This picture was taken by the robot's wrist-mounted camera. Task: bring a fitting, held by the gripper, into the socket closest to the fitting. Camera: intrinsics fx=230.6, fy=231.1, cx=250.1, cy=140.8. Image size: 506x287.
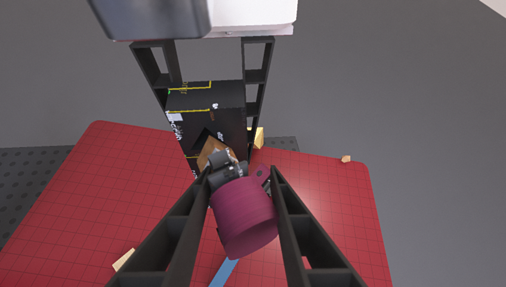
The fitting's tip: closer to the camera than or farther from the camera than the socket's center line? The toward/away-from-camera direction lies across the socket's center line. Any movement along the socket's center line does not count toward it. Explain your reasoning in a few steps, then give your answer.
Tip at (212,148), socket at (208,142)
Gap along the axis ≈ 7.2 mm
Pushed straight in, it lands at (212,139)
Its miss has a component of 2.8 px closer to the camera
Scale that way ≈ 0.8 px/mm
Offset = 2.8 / 0.8 = 3.5 mm
Answer: closer

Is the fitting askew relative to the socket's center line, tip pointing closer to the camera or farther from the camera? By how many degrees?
farther, 5 deg

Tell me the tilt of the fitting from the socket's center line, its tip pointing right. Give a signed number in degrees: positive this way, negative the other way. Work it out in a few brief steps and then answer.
Tip at (212,148)
50 mm back along its center line: (240,211)
If it were straight, that would be at (209,219)
The difference has a component of 31.0 px right
At about 1.71 px/mm, that's 31.0 / 1.71 = 18.1 mm
Its tail end leans asin(18.1 / 50) = 21° that way, so its tip points left
Answer: -21

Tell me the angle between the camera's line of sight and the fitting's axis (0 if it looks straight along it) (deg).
55 deg

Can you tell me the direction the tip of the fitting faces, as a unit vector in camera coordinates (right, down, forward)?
[-0.43, -0.73, 0.54]

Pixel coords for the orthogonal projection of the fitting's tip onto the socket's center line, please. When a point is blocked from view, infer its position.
(208,150)
